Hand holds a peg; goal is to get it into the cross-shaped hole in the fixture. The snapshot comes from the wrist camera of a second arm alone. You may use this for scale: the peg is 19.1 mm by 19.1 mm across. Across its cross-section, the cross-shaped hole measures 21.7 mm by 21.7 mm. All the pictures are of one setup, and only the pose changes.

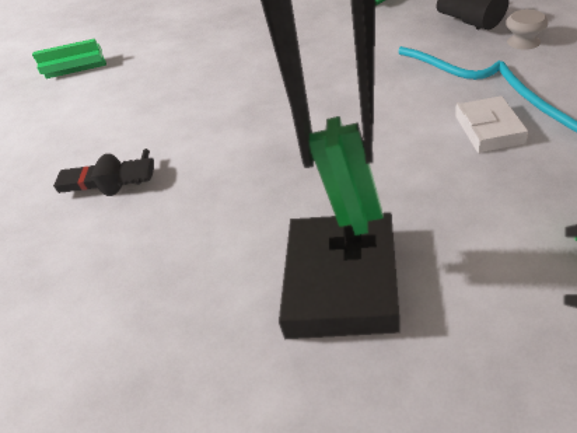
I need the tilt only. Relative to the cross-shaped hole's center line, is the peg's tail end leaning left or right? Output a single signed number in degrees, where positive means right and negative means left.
-9
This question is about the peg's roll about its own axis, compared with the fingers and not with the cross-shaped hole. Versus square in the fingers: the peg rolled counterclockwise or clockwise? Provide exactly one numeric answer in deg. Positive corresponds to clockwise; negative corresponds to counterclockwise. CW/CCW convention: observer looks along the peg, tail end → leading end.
-1
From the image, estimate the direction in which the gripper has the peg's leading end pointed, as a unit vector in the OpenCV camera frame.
[0.22, 0.63, 0.74]

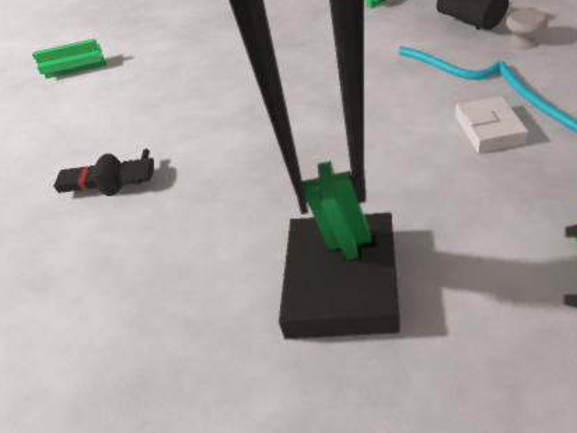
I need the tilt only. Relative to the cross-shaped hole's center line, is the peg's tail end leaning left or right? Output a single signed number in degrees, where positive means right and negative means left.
-7
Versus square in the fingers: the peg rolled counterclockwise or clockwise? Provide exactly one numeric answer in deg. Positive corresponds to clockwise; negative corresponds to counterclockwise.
+5
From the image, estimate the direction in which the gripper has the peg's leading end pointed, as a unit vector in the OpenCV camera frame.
[0.17, 0.47, 0.87]

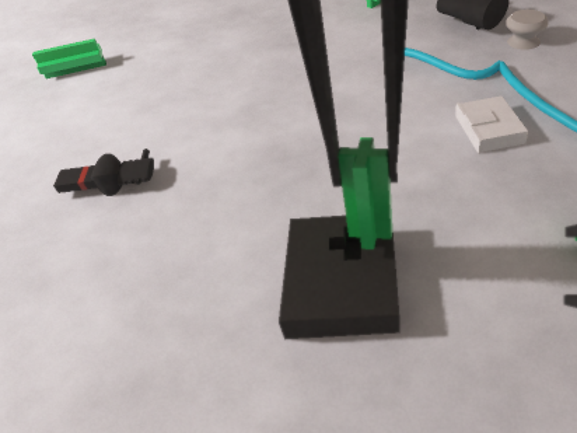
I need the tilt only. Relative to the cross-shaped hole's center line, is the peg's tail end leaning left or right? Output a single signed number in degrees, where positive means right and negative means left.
0
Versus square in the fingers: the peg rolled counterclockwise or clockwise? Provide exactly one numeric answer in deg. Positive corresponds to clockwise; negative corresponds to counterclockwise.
+9
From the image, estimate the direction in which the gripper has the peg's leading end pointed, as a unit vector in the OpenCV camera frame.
[0.07, 0.65, 0.75]

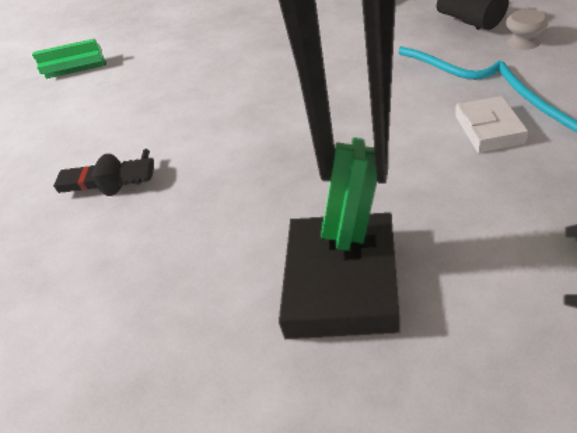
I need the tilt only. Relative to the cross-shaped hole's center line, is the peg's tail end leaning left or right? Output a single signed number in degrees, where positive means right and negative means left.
+16
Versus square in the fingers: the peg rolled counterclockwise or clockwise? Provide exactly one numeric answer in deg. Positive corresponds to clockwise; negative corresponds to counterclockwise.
-12
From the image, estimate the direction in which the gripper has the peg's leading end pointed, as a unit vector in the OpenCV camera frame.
[-0.19, 0.76, 0.62]

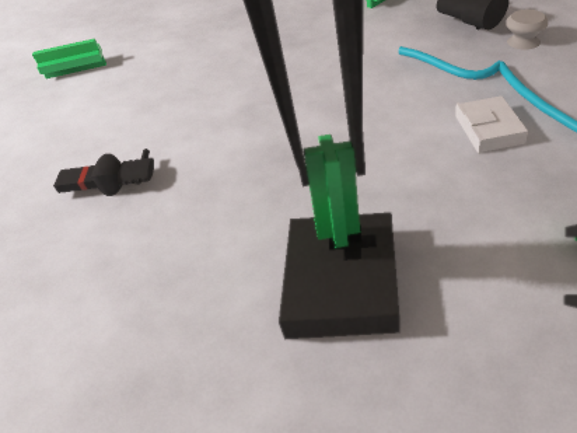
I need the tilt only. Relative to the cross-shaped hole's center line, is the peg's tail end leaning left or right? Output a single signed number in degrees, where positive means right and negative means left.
+2
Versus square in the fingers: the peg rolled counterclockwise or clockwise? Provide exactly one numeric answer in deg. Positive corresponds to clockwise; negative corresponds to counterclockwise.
0
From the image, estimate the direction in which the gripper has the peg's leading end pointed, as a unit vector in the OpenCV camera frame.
[0.05, 0.68, 0.73]

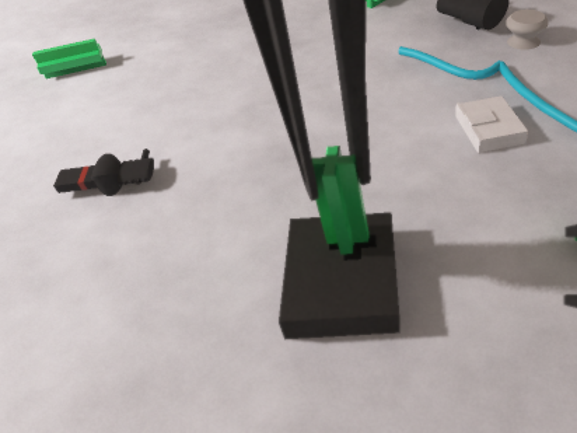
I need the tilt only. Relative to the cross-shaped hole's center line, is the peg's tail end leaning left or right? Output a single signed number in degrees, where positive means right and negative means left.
-3
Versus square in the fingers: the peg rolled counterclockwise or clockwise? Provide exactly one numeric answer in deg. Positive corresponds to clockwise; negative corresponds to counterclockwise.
+23
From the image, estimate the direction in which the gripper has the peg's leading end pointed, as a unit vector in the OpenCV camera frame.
[0.12, 0.65, 0.75]

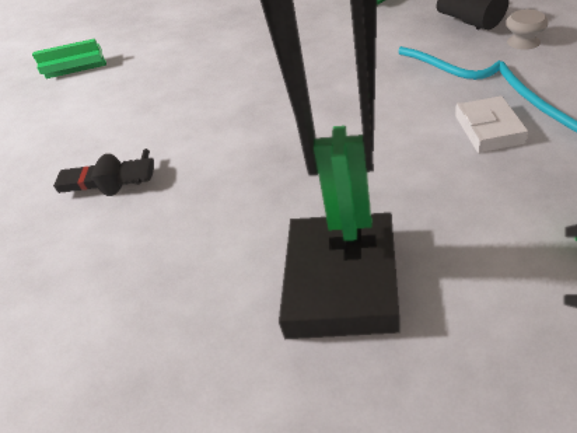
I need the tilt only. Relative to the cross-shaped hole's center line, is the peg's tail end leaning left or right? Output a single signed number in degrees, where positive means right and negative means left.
0
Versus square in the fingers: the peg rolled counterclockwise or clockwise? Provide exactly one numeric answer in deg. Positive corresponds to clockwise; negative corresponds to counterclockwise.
0
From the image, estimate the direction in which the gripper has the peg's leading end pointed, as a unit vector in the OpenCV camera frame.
[0.07, 0.65, 0.75]

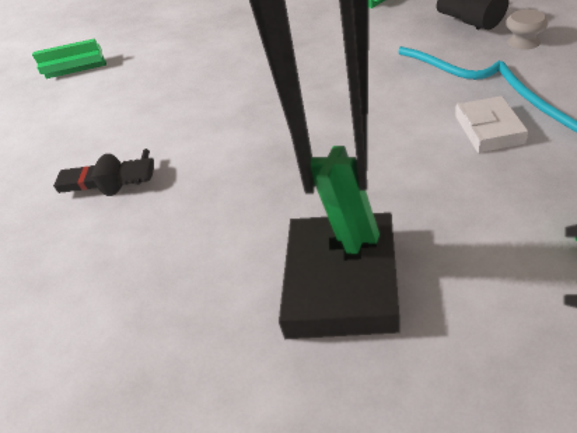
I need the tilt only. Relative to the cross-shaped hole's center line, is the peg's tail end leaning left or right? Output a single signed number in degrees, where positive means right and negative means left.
-9
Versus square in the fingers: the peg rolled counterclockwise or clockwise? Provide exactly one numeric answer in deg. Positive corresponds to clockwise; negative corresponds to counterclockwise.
+19
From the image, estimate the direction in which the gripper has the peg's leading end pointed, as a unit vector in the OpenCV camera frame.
[0.23, 0.64, 0.74]
